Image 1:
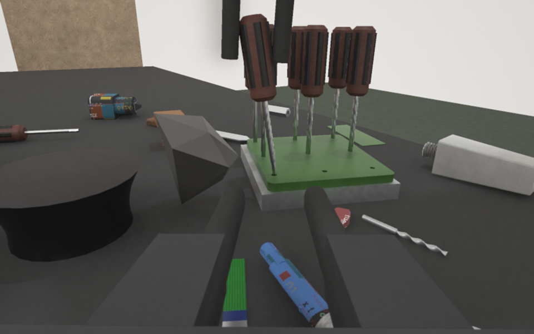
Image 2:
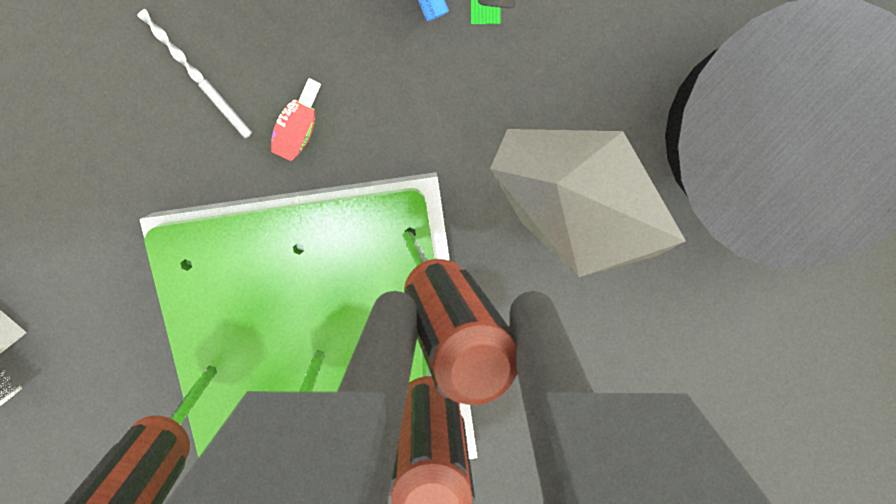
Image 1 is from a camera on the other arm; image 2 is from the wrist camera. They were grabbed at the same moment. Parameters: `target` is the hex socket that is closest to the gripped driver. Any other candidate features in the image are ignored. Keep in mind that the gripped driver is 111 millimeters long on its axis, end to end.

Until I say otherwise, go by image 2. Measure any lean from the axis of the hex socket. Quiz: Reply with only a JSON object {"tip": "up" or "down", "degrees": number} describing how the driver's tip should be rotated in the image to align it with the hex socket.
{"tip": "down", "degrees": 3}

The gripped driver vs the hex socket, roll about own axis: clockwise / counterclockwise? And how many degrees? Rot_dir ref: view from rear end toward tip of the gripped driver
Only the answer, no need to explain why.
Clockwise, 2°

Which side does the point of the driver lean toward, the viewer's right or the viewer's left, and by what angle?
The viewer's left, 9°

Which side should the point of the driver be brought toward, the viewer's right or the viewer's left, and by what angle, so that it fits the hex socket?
The viewer's right, 9°

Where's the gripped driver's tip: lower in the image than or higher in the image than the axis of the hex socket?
Lower

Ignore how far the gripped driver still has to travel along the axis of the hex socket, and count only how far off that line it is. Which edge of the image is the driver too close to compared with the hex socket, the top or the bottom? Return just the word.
bottom
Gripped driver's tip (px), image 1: (275, 173)
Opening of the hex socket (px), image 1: (273, 174)
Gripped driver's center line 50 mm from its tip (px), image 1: (265, 108)
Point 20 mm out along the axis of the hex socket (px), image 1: (274, 149)
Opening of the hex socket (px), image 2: (410, 233)
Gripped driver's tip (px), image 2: (407, 236)
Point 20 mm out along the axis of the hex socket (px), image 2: (409, 245)
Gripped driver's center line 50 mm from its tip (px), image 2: (431, 280)
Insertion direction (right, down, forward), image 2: [-0.04, -0.24, 0.97]
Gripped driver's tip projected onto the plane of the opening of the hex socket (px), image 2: (407, 235)
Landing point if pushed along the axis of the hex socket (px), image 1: (275, 174)
